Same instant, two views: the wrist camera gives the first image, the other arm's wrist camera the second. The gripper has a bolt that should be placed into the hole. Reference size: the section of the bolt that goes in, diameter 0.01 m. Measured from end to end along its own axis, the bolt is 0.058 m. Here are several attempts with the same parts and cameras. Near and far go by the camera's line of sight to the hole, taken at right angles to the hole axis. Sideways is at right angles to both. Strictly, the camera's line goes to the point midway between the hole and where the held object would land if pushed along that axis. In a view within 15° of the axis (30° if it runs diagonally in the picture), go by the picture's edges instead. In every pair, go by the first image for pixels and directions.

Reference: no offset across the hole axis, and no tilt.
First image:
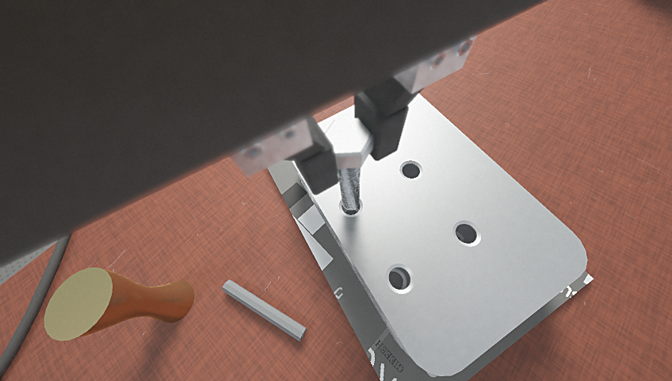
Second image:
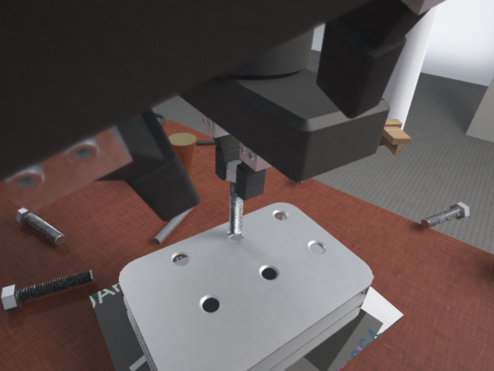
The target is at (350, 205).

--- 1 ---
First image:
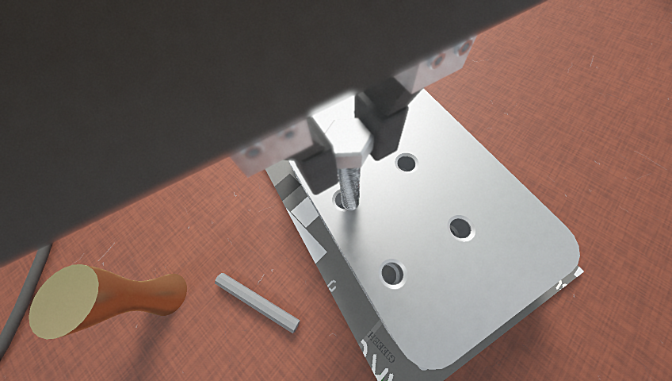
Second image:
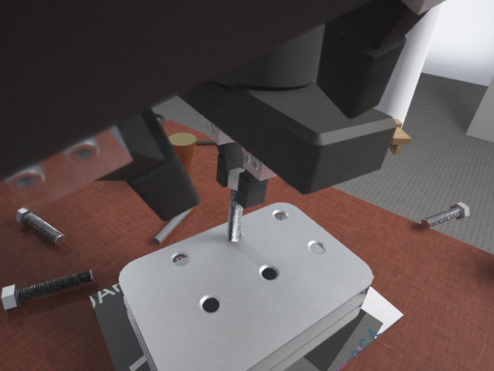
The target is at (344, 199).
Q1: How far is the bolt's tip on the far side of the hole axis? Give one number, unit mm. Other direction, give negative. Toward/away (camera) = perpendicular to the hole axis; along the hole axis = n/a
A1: -2

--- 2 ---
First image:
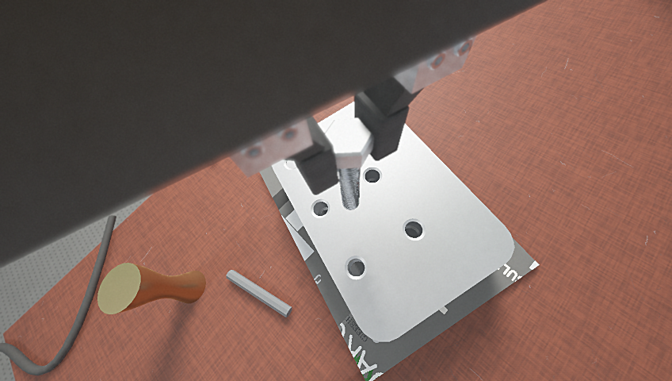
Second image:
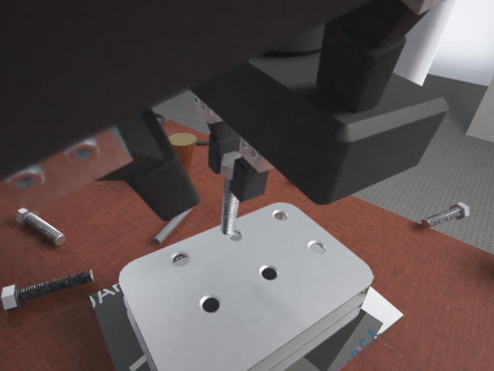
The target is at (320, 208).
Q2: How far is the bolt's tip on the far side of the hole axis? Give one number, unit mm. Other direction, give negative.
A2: -17

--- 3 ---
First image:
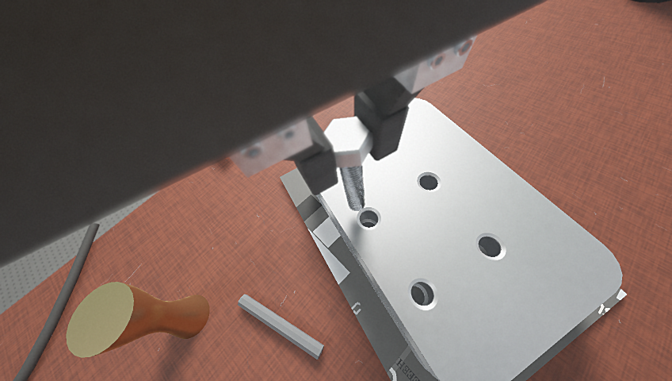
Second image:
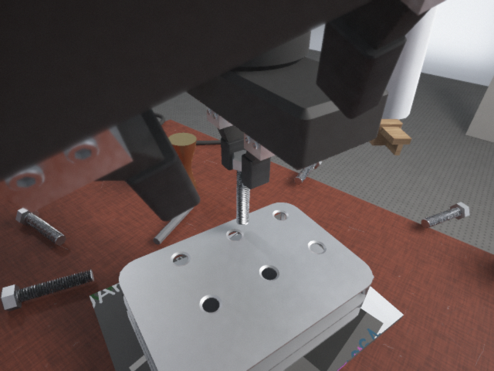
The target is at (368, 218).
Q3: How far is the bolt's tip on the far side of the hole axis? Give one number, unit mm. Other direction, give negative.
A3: 6

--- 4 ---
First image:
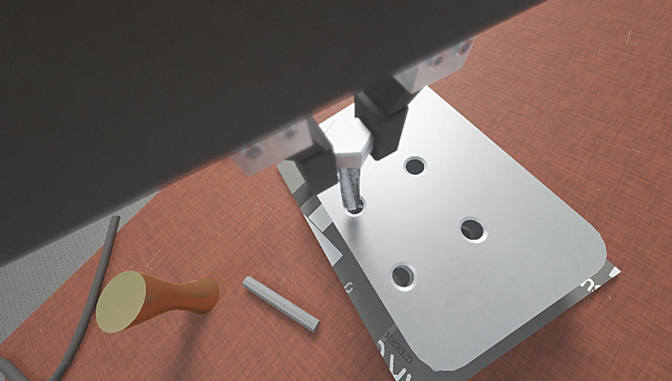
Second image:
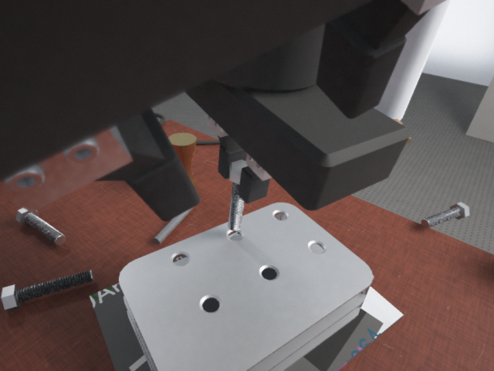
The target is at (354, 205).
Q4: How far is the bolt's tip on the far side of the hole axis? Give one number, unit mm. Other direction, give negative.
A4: 0

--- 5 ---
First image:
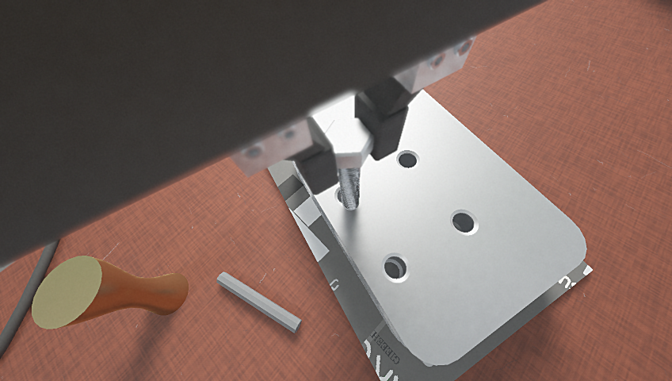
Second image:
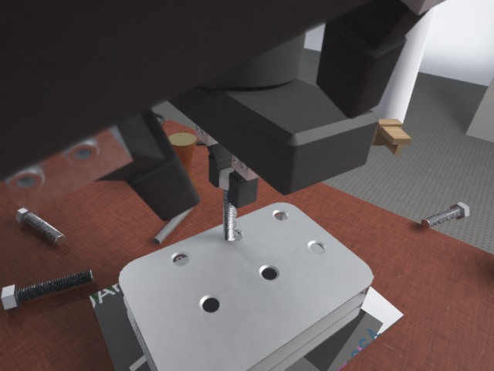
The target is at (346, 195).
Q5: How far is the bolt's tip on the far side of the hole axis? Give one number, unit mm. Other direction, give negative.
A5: -5
